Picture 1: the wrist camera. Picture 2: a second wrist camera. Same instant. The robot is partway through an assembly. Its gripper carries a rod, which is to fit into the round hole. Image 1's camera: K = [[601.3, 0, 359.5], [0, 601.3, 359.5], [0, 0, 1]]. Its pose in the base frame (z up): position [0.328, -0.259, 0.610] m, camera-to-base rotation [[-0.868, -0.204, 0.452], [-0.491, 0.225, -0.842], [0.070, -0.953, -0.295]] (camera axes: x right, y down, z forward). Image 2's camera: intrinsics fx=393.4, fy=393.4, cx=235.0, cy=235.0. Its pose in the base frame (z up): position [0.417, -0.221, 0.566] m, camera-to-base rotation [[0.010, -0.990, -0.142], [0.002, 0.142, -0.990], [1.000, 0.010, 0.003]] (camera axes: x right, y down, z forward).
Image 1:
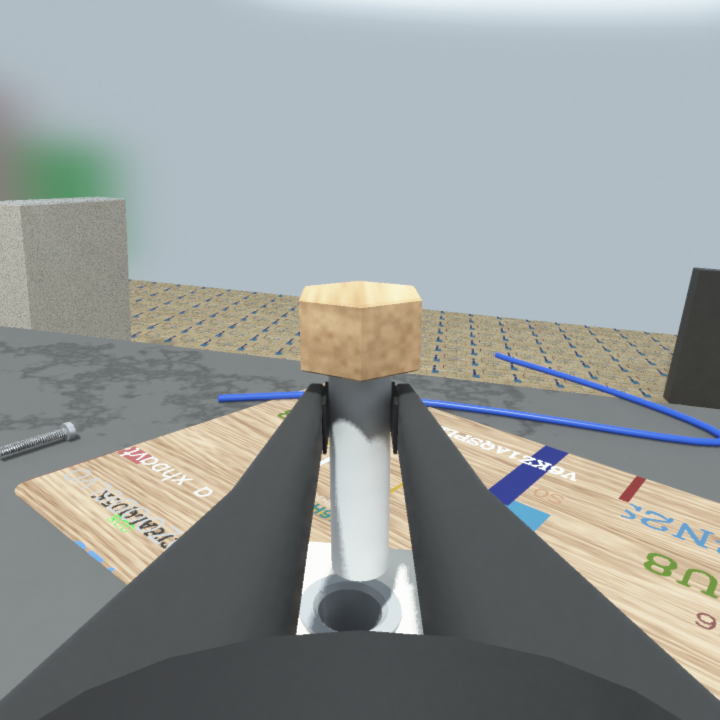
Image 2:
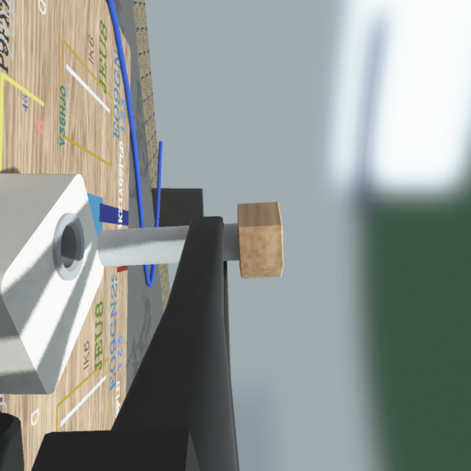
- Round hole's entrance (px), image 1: [350, 605]
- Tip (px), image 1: [359, 562]
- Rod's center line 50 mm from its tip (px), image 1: [359, 382]
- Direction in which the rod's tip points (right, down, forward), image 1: [0.00, 0.96, 0.29]
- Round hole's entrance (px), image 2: [71, 246]
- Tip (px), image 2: [104, 248]
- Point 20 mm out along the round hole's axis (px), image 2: [121, 247]
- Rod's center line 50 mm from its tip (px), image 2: [226, 242]
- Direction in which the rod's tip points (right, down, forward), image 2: [-1.00, 0.05, 0.04]
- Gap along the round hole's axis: 0.0127 m
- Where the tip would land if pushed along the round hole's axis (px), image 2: [73, 247]
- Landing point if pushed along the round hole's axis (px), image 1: [356, 603]

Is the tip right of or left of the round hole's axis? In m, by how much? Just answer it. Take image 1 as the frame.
Right, 0.0015 m

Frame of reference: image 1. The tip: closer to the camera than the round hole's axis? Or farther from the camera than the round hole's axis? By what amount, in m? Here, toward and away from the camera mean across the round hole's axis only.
Farther, 0.0013 m

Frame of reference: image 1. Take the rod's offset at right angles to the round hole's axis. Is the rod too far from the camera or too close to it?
Too far from the camera, by 1.3 mm.

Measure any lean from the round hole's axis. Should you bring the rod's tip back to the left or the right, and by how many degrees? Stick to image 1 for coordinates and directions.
The left, 4.0°
